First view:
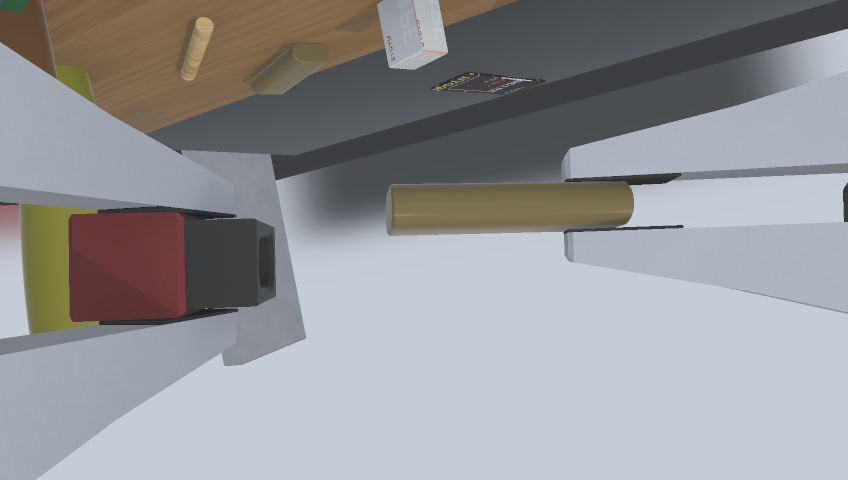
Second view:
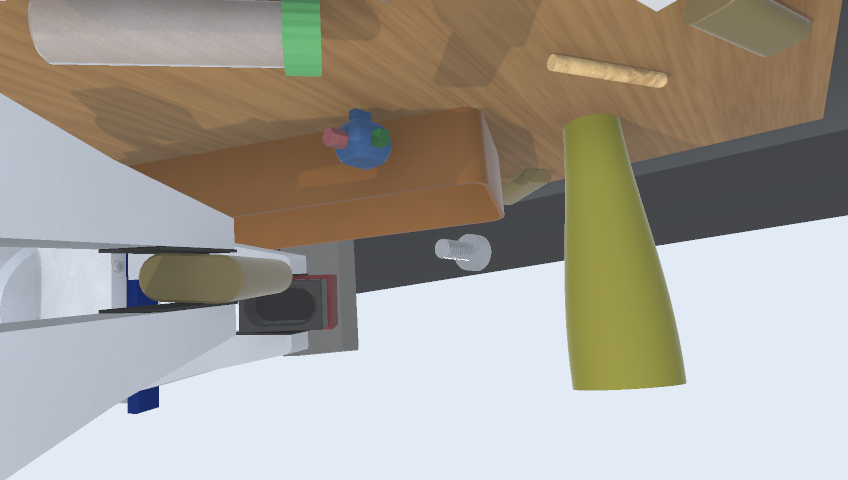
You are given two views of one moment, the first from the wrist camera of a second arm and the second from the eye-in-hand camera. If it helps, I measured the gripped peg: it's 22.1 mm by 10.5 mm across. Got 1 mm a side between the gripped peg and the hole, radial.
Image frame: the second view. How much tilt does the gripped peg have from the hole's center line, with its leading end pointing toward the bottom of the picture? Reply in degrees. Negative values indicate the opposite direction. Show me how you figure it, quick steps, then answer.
Leading end at (256, 275)
50 mm back along its center line: (200, 277)
If it were straight, that would be at (200, 277)
The difference has a component of 0.2 px toward the bottom of the picture
At about 4.49 px/mm, that's 0.2 / 4.49 = 0.0 mm
Its rear end leans asin(0.0 / 50) = 0° that way
Final answer: 0
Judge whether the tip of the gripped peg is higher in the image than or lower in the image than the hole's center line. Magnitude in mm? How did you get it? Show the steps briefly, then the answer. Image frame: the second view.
Leading end at (256, 275), hole at (280, 305)
Gap along the axis ≈ 28.2 mm
Pushed straight in, it lands at (276, 274)
Its miss has a component of 31.0 px toward the top of the picture
Scale that way ≈ 2.8 px/mm
Offset = 31.0 / 2.8 = 11.1 mm
Final answer: Higher, 11.1 mm
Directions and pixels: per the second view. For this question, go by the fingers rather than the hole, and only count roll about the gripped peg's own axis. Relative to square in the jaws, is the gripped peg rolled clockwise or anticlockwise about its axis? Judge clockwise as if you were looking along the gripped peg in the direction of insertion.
Clockwise
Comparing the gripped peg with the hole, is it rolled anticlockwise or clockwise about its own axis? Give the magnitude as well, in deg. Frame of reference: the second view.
Clockwise, 4°
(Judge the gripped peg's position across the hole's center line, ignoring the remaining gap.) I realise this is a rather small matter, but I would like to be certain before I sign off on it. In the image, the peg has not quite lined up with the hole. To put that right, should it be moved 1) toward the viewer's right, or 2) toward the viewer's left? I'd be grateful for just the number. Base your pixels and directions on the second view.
1
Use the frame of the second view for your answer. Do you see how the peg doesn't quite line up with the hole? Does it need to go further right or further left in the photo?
It needs to go further right.
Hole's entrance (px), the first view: (267, 262)
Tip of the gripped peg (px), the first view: (388, 211)
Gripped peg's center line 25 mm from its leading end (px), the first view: (491, 209)
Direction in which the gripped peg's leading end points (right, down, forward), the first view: [-0.99, 0.03, -0.13]
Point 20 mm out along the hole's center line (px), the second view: (267, 309)
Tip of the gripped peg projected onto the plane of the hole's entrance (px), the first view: (265, 213)
